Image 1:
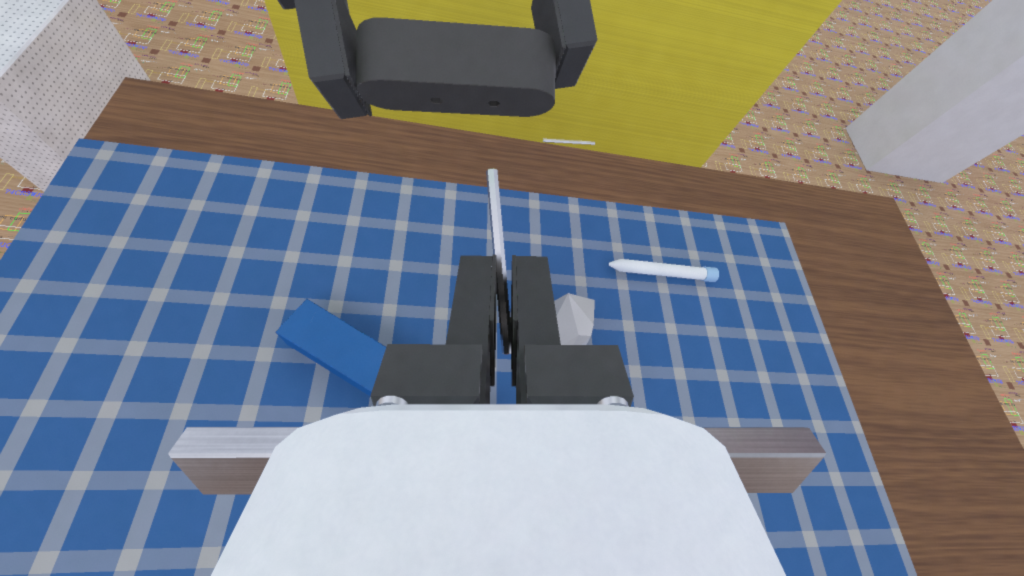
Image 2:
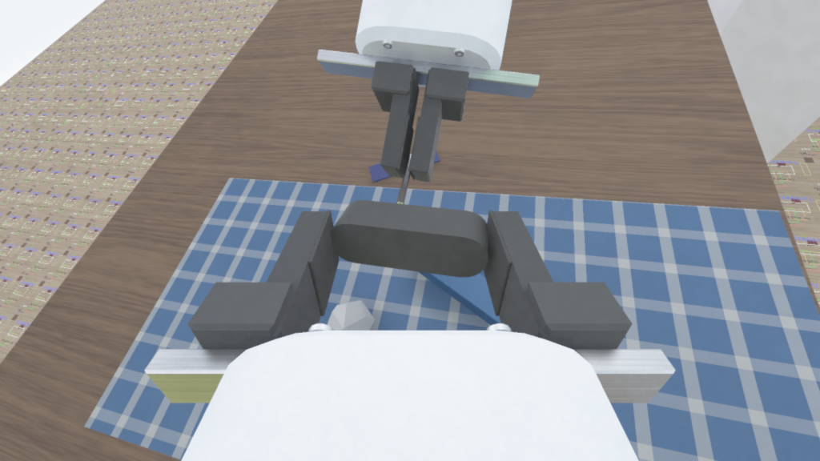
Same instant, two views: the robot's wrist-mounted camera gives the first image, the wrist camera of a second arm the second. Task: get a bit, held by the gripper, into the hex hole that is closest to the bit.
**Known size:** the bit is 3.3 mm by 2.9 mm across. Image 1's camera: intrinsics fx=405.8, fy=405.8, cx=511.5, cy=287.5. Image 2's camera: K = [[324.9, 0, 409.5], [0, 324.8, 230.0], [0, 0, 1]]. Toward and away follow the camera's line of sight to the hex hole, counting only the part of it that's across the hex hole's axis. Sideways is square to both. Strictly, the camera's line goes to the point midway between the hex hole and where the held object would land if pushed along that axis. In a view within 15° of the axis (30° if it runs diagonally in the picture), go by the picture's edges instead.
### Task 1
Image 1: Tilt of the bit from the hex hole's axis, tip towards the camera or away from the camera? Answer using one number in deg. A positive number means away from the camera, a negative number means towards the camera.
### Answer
-0.1
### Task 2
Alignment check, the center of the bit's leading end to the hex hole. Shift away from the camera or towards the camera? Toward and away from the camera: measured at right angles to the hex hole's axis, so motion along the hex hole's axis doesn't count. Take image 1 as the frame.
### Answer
Towards
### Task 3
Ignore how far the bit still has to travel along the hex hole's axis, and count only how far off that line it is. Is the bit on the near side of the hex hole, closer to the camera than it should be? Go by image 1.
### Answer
No
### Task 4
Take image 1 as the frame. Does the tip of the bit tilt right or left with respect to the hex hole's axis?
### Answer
Left
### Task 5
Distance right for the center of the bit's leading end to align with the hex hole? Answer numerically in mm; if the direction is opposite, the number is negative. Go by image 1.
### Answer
0.5
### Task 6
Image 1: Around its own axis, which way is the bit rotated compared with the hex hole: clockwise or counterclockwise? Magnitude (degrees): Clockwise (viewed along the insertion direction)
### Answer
Can't tell exactly from this view: somewhere between 1.0° counterclockwise and 34.0° counterclockwise. A closer look or another angle would help.
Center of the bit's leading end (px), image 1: (491, 169)
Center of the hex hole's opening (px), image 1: (493, 104)
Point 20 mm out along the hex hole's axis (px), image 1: (493, 174)
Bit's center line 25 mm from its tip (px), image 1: (499, 256)
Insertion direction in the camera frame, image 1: [0.01, -1.00, 0.02]
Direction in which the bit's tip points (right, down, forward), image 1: [-0.09, -1.00, 0.01]
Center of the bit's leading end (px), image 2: (399, 205)
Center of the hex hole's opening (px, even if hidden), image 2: (388, 224)
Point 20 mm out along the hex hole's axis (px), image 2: (399, 198)
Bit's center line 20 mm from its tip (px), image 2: (404, 183)
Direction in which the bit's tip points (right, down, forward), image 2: [-0.10, 0.58, -0.81]
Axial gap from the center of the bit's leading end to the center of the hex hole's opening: 18.1 mm
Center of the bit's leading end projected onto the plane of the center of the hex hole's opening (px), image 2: (389, 229)
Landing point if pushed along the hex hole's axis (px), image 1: (492, 107)
